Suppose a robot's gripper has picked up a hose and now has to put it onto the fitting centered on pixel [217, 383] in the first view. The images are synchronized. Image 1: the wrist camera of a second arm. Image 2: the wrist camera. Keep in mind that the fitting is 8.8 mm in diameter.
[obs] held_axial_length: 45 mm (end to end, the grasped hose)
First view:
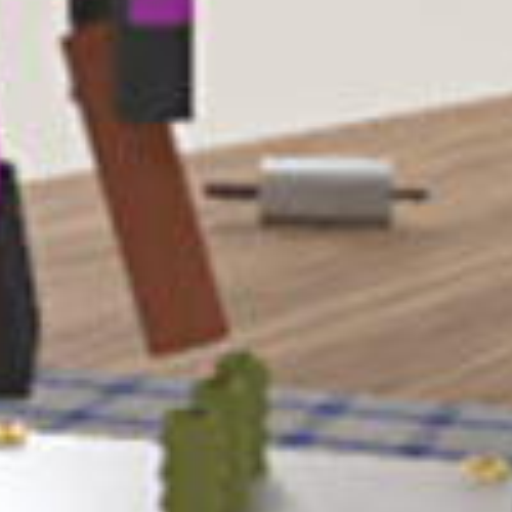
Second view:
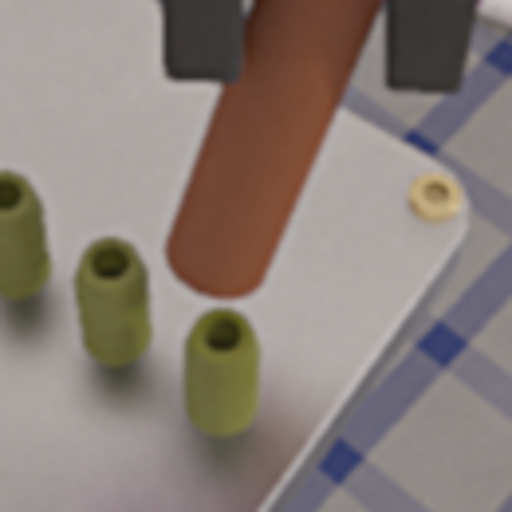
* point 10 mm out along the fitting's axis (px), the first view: (218, 310)

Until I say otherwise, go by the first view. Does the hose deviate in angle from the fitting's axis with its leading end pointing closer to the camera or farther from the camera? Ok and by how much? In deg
9° closer
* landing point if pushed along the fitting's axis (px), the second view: (215, 269)
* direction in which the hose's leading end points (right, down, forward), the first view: [0.27, 0.96, 0.11]
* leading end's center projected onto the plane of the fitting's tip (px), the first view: (190, 363)
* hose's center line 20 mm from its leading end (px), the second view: (264, 135)
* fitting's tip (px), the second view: (110, 263)

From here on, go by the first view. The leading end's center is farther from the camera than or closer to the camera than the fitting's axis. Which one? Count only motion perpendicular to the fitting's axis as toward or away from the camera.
farther
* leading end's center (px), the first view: (190, 347)
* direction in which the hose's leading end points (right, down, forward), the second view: [-0.24, 0.71, 0.66]

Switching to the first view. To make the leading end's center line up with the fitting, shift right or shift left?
right

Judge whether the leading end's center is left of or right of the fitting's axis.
left

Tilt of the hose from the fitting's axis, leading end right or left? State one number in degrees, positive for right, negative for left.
16

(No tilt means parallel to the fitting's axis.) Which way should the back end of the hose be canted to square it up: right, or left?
It should be canted right.
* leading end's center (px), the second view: (215, 260)
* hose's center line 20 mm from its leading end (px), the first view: (151, 208)
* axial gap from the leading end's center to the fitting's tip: 2 mm

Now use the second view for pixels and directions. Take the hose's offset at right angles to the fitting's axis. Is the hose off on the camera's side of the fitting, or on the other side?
the camera's side
